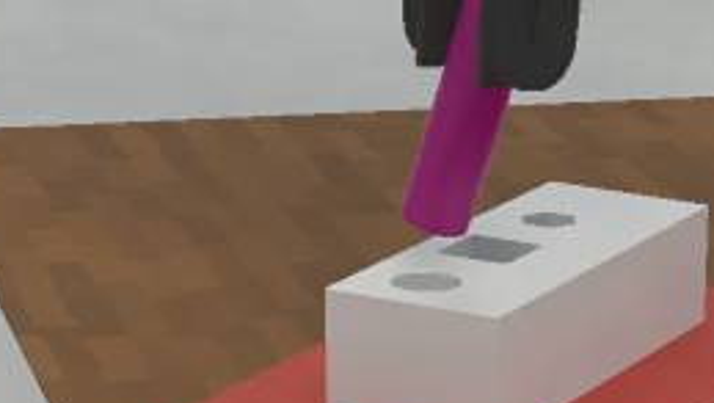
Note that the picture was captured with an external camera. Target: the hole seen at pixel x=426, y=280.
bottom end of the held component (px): x=434, y=219
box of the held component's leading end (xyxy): [400, 201, 467, 237]
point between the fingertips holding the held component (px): x=486, y=75
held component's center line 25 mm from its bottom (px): x=472, y=96
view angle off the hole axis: 74°
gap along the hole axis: 7.1 mm
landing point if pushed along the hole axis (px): x=434, y=257
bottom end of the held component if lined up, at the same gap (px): x=426, y=242
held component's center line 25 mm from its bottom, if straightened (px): x=433, y=82
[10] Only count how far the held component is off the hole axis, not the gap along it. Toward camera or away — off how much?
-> 15.1 mm away from the camera.
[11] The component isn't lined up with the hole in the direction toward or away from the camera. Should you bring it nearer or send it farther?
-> Nearer
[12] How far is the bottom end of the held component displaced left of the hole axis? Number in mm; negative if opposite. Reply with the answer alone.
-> -1.5
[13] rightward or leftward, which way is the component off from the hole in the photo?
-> rightward
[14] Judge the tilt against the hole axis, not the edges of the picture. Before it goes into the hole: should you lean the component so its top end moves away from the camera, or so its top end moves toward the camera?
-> away
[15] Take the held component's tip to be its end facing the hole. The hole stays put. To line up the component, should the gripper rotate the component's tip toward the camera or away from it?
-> Rotate the tip 11° toward the camera.
